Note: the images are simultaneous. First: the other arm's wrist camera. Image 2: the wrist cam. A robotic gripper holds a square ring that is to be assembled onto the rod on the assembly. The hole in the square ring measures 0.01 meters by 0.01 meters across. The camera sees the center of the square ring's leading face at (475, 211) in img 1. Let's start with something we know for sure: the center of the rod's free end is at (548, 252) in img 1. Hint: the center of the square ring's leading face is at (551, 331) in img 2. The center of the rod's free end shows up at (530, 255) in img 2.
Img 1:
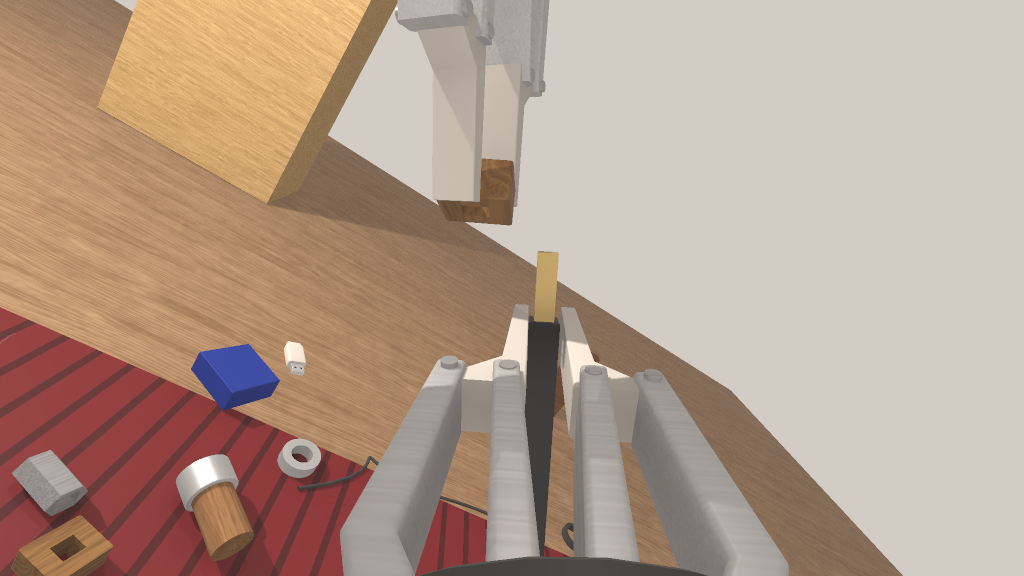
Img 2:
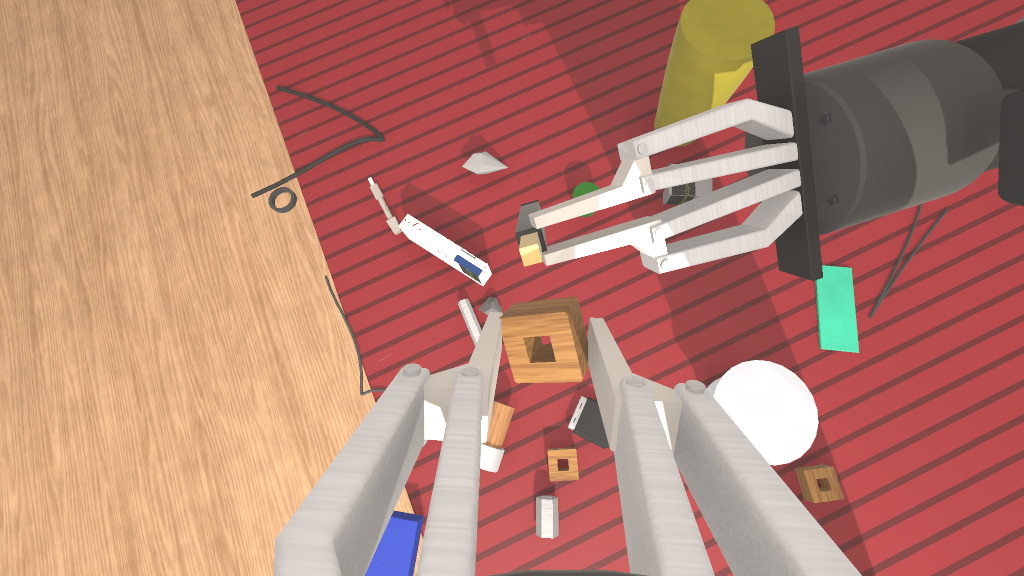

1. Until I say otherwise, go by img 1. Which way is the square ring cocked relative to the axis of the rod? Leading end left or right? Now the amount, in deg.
Left, 2 degrees

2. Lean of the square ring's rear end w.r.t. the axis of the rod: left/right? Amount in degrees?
Right, 2 degrees

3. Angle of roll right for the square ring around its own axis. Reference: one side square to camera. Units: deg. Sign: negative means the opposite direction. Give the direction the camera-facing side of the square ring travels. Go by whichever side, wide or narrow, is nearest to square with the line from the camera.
-9

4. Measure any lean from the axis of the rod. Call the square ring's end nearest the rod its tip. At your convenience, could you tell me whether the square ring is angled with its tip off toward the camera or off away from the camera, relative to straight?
Toward

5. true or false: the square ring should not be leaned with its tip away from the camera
false

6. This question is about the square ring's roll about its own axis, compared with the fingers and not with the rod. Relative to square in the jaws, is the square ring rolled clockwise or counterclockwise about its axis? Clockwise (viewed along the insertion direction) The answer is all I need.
Counterclockwise
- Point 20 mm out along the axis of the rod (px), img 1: (551, 197)
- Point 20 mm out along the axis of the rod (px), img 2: (530, 268)
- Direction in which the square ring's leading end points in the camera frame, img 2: [0.38, -0.32, 0.87]
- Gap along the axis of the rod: 13 mm
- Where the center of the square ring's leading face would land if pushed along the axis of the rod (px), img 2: (550, 318)
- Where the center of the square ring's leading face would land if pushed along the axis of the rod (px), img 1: (473, 248)

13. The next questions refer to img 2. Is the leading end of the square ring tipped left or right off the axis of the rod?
Right

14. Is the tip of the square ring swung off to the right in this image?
Yes.

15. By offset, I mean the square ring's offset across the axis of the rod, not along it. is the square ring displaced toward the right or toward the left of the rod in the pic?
toward the right

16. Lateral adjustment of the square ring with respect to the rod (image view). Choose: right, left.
Left
